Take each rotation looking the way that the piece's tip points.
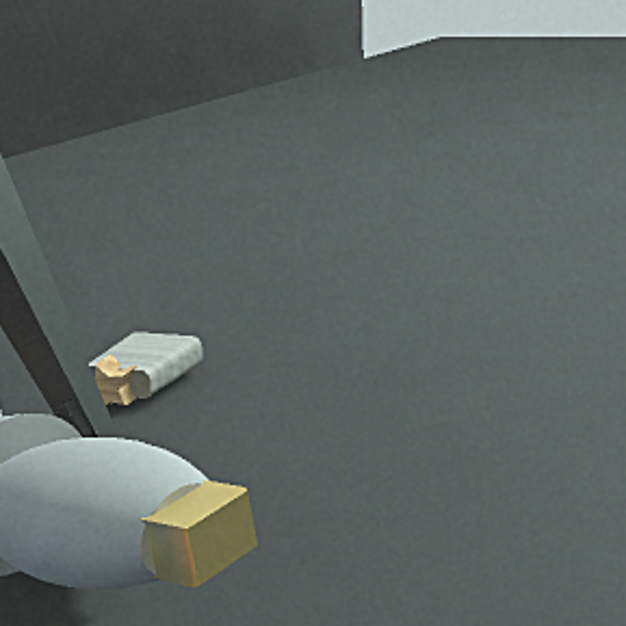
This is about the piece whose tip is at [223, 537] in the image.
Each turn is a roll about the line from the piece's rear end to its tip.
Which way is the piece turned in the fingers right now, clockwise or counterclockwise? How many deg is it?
Clockwise, 5 degrees
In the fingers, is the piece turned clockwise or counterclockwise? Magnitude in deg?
Clockwise, 5 degrees
